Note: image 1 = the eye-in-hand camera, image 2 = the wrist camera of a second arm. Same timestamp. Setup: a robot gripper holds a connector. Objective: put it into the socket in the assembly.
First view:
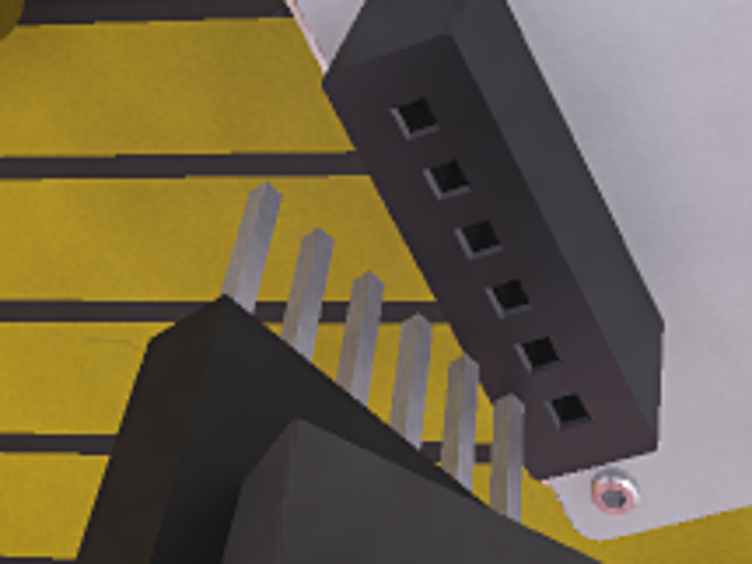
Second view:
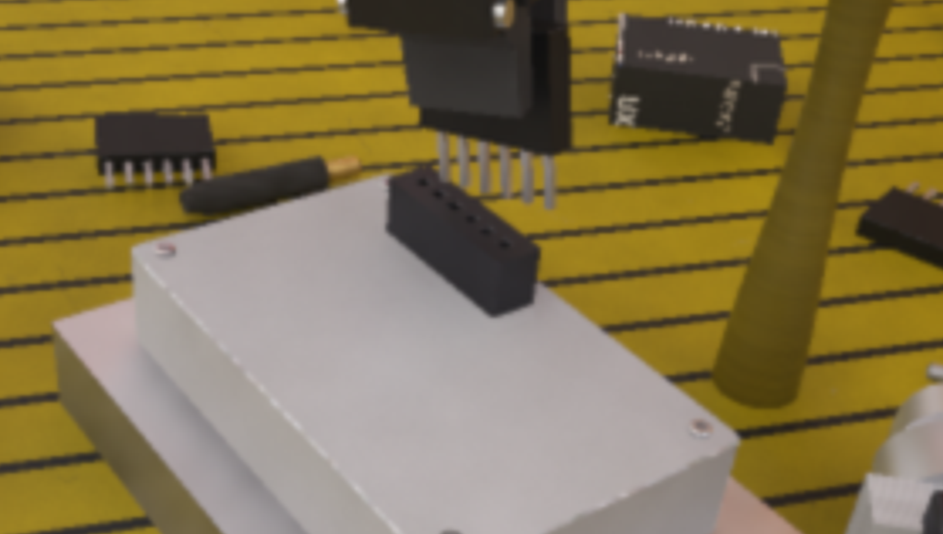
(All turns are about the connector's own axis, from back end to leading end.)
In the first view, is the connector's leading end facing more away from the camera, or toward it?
away

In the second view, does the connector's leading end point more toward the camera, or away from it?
away

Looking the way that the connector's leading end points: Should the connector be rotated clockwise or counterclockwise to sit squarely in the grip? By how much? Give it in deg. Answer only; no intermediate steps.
counterclockwise, 18°
